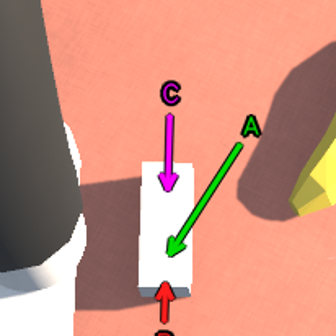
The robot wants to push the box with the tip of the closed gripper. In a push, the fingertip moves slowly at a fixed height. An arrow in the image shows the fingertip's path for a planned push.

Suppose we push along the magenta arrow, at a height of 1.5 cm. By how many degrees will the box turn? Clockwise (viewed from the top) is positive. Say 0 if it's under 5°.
0

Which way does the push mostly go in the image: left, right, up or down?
down

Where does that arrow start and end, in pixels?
From (169, 116) to (167, 188)
